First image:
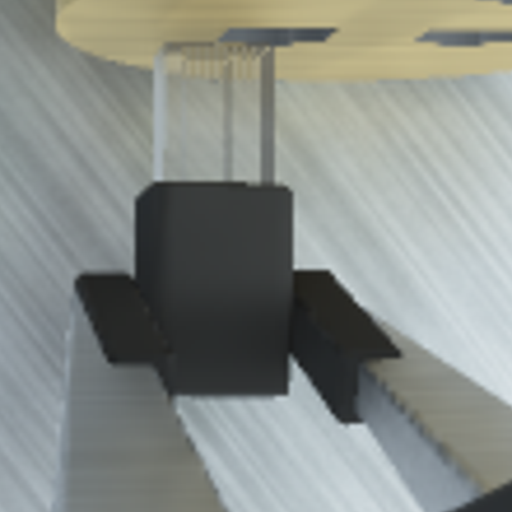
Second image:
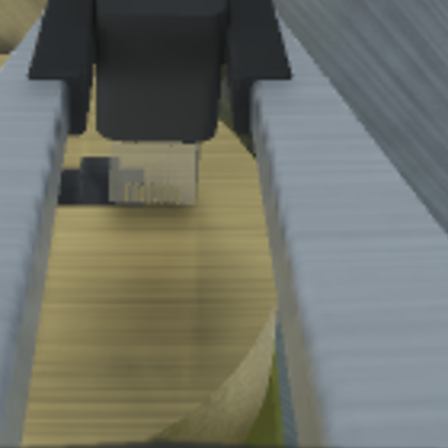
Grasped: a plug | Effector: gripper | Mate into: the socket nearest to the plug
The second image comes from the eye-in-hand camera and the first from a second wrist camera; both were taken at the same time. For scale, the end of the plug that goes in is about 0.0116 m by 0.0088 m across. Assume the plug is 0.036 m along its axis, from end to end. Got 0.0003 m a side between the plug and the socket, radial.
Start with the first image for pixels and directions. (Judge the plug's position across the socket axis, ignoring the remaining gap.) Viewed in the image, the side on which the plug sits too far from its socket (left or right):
Left
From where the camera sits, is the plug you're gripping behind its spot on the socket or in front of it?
In front
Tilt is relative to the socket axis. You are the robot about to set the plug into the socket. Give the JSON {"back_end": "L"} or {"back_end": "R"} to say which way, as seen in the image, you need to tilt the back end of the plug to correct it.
{"back_end": "R"}
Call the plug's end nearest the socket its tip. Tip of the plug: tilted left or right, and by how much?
Right by 2°
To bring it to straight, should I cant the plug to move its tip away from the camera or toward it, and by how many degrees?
Tip toward the camera, 2°
